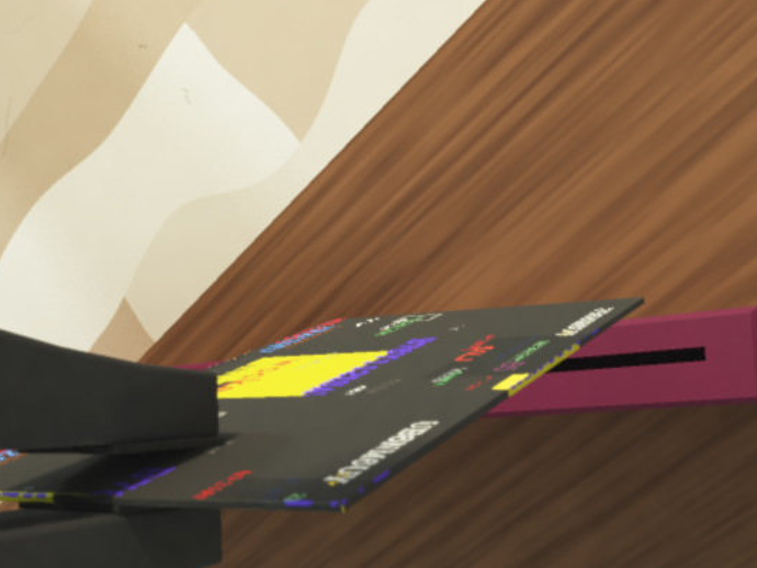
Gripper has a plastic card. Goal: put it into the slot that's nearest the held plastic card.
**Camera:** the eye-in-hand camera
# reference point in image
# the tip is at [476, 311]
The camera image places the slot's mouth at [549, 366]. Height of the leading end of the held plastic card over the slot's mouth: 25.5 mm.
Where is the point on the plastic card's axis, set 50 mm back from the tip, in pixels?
[304, 395]

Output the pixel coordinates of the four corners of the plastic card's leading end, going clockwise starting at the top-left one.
[339, 318], [635, 297], [635, 303], [340, 324]

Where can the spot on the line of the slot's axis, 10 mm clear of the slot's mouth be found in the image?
[526, 367]

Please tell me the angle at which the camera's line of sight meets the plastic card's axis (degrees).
26.8°

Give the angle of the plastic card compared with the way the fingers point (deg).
14.8°

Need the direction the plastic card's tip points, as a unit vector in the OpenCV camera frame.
[0.47, -0.27, 0.84]

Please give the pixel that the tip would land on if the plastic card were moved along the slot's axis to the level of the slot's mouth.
[542, 314]

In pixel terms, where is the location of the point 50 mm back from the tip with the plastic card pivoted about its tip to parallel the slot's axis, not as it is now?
[281, 303]

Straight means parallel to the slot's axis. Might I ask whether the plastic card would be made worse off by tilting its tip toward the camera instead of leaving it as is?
No

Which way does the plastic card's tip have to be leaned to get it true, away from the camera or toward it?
Toward

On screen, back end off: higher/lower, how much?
Lower, 12.5°

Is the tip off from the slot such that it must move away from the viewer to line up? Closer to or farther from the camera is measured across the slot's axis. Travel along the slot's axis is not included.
no

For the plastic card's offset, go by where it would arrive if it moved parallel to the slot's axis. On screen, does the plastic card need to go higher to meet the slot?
No

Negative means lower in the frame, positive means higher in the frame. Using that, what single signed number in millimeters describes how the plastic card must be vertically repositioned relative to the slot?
-9.3 mm

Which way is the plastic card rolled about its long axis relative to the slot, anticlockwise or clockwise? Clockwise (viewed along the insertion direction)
clockwise
